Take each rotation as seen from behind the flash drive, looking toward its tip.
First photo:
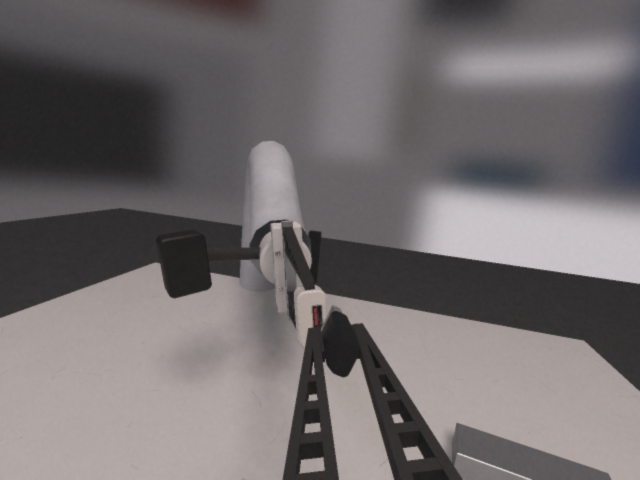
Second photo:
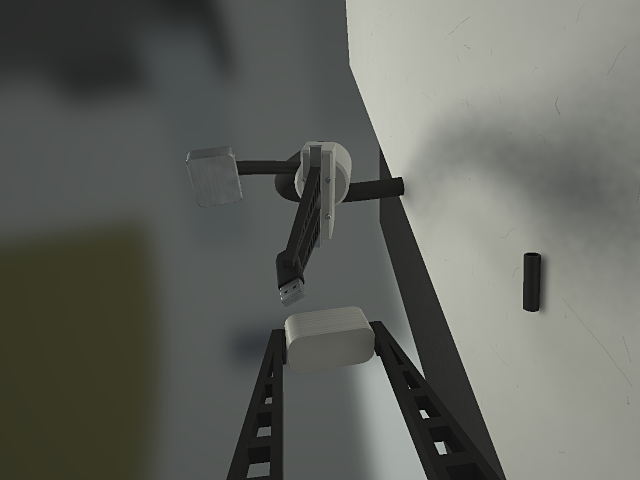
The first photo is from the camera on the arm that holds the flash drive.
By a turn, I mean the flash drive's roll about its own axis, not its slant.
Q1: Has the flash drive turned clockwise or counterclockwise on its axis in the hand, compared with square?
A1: Clockwise
